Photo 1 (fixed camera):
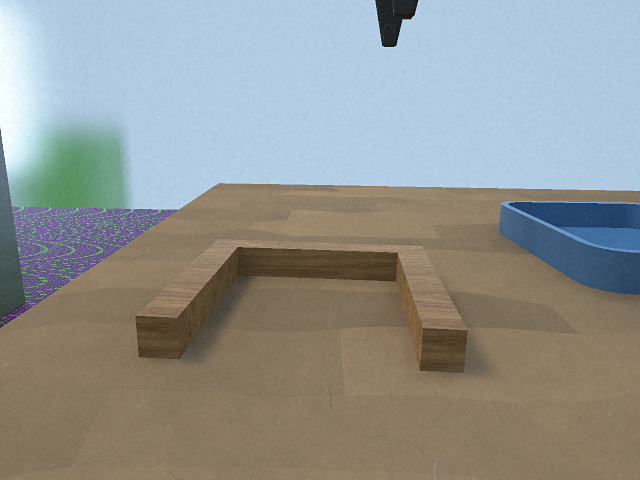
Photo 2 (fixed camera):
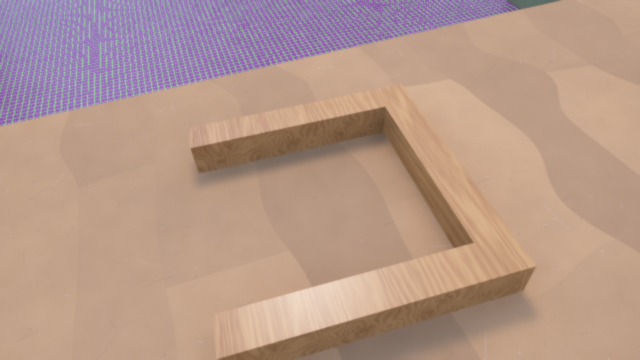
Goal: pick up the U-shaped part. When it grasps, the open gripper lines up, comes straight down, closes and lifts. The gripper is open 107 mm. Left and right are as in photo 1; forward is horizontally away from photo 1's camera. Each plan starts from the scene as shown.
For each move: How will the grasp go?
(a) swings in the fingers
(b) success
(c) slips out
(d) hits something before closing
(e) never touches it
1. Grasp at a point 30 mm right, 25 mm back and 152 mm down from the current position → d
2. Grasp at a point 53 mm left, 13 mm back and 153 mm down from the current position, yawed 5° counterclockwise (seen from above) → b
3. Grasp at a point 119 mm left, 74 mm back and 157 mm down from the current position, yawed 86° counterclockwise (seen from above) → b
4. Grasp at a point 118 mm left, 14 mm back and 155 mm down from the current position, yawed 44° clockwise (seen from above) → c
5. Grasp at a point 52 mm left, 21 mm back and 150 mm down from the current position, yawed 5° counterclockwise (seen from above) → b
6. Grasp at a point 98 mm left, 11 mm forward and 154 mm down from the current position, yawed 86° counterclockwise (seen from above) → e
